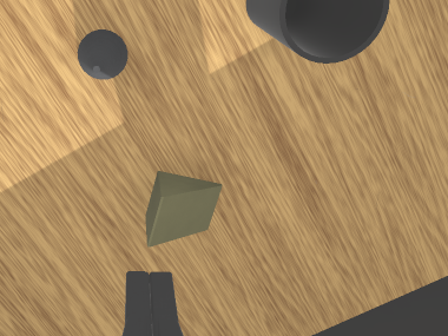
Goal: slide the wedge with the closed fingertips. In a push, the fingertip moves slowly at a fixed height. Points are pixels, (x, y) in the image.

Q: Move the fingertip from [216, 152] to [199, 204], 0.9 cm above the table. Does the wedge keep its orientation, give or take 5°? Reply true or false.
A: false

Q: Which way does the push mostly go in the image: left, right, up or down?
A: down
